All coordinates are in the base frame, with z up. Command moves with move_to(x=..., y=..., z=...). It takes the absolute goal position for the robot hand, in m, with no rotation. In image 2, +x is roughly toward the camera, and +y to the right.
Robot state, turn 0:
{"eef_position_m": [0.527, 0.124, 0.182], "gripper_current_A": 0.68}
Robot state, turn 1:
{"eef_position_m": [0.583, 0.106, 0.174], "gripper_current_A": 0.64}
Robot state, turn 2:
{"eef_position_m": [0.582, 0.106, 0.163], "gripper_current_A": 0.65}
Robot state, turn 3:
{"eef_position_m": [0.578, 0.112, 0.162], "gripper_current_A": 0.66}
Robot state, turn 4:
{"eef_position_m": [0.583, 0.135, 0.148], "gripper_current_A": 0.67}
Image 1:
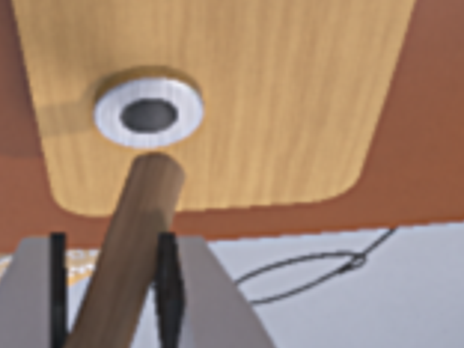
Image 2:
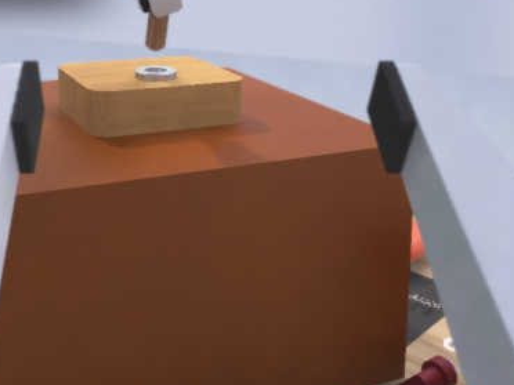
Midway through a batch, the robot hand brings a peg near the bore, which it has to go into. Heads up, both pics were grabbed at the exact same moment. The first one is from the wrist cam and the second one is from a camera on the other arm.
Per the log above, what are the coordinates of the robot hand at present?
[0.583, 0.135, 0.148]

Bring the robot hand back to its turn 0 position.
move_to(x=0.527, y=0.124, z=0.182)

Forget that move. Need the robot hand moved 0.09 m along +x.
move_to(x=0.673, y=0.135, z=0.148)
